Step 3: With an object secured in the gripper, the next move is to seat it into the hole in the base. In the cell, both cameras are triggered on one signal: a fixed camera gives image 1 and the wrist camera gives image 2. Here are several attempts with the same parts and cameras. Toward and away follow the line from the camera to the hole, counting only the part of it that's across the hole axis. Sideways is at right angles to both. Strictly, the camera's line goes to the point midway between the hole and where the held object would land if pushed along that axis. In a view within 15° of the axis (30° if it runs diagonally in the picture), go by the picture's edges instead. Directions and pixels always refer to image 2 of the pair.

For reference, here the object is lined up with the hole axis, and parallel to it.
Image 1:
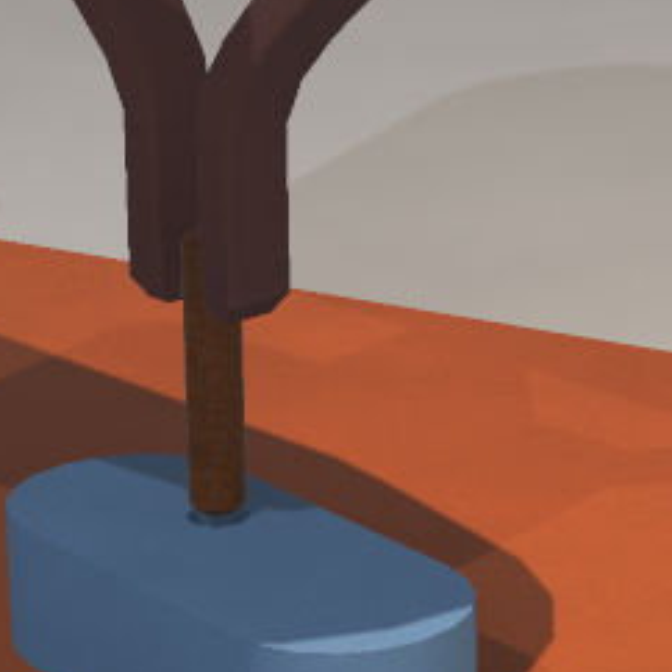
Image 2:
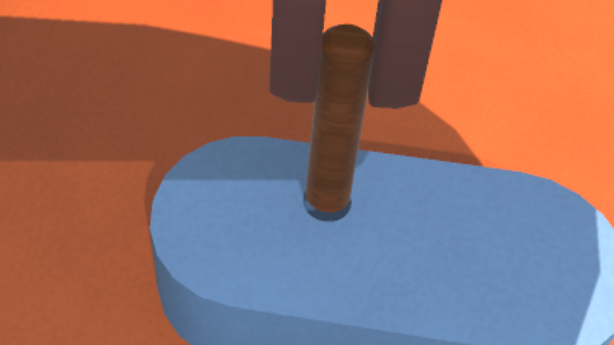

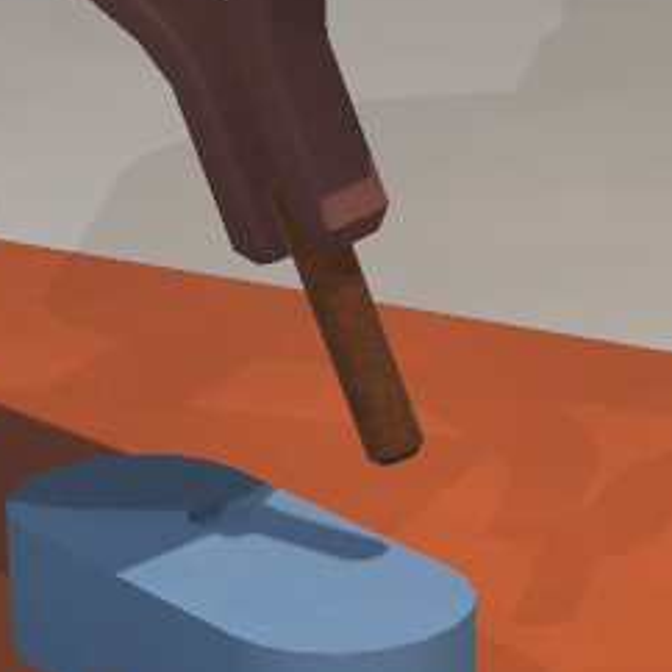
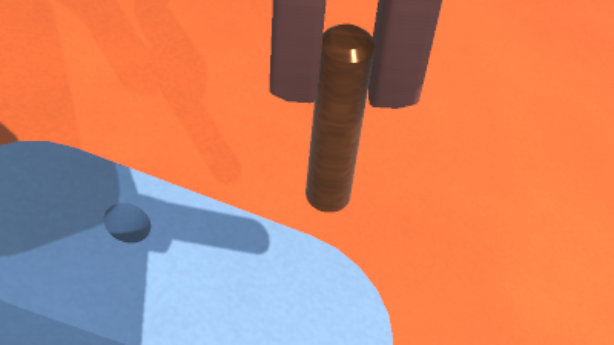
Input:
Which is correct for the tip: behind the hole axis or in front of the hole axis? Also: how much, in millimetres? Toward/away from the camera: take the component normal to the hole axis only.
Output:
behind, 9.8 mm
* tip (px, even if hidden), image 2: (327, 197)
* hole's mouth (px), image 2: (127, 222)
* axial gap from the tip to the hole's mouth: 10.8 mm

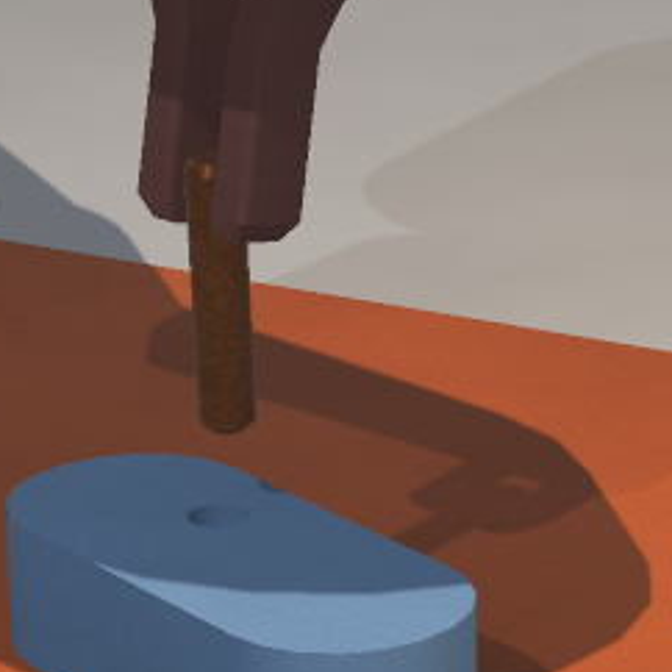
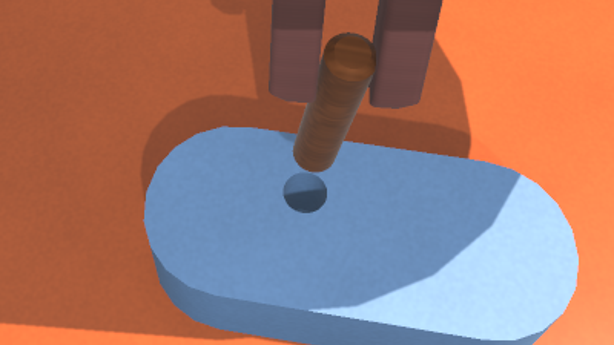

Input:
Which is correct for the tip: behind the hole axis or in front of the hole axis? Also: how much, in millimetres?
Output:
behind, 1.1 mm
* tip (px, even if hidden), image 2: (313, 154)
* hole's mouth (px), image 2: (305, 192)
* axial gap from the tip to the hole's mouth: 9.0 mm

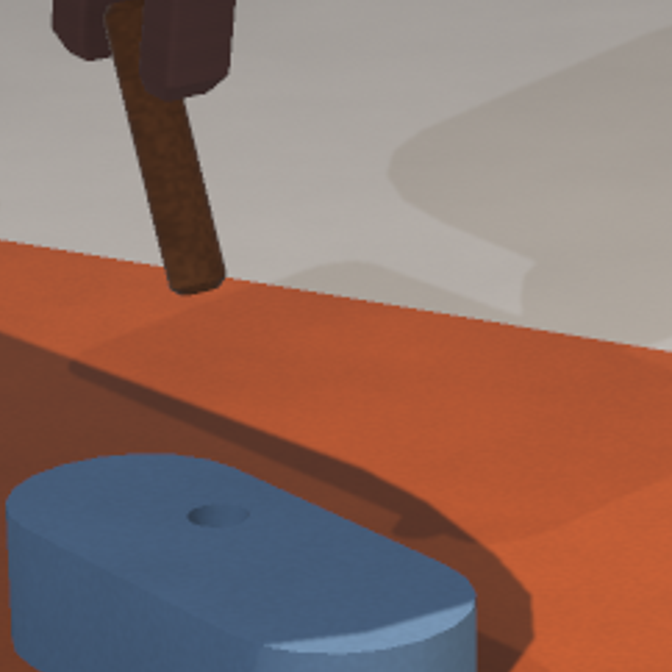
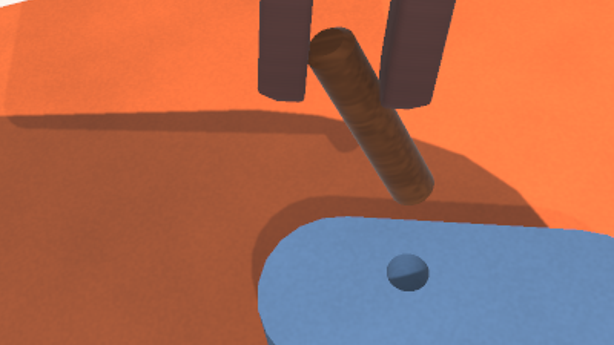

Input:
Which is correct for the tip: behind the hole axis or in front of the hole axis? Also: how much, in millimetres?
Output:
in front, 2.2 mm
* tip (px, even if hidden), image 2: (414, 189)
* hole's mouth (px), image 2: (407, 272)
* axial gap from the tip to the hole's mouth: 23.3 mm
